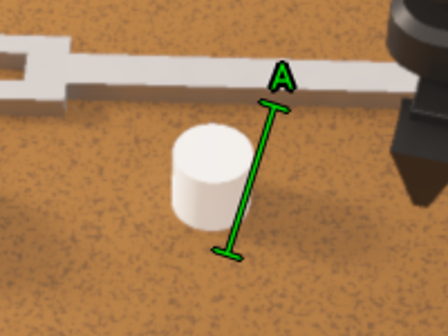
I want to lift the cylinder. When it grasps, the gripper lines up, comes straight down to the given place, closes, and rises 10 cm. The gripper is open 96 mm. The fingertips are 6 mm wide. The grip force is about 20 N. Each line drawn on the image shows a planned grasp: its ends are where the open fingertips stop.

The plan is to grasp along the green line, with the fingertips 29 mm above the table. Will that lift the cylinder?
No
